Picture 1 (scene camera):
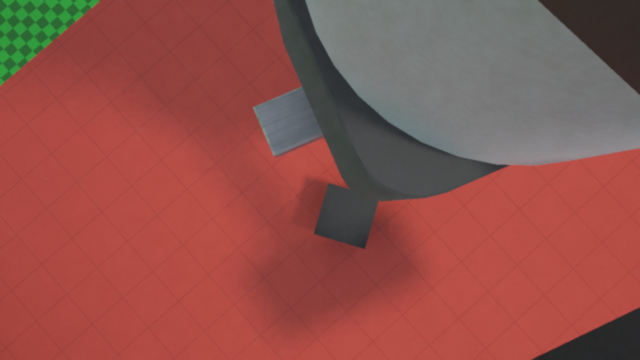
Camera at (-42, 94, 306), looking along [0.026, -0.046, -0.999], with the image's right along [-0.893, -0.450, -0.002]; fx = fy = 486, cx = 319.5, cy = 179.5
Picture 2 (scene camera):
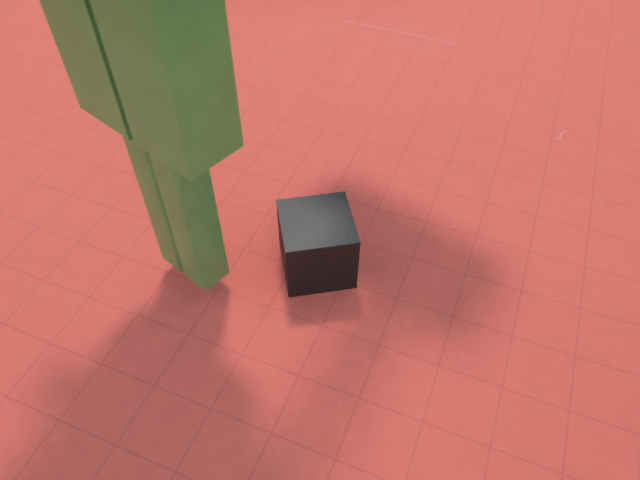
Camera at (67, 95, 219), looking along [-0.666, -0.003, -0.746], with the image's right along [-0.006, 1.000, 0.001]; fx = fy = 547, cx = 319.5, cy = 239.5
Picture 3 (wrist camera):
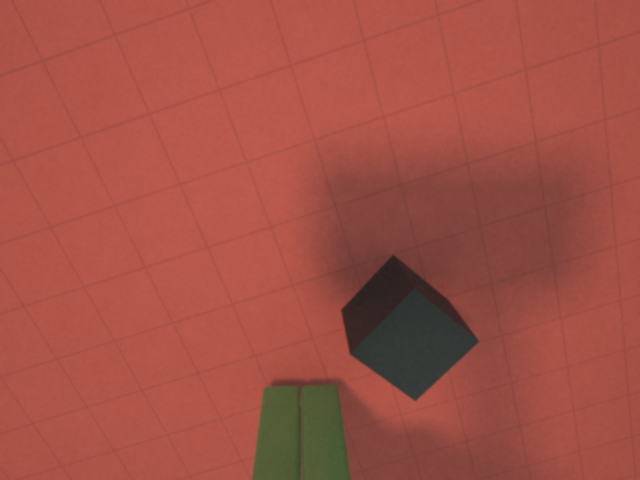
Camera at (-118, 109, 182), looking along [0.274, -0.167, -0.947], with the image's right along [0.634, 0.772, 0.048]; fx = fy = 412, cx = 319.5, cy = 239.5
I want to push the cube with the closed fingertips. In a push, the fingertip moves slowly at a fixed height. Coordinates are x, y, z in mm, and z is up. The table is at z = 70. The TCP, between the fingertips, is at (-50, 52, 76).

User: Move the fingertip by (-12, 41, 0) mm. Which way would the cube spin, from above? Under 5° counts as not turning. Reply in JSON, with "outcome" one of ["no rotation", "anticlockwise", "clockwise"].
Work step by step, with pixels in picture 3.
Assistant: The push goes from (301, 400) to (383, 296).
In picture 3, it goes mostly up.
The center of mass is at (403, 324). Projected to the push's height, it's at (399, 314).
The push's line passes left of the center of mass.
Pushing up, left of the center of mass, turns it clockwise.
Answer: {"outcome": "clockwise"}
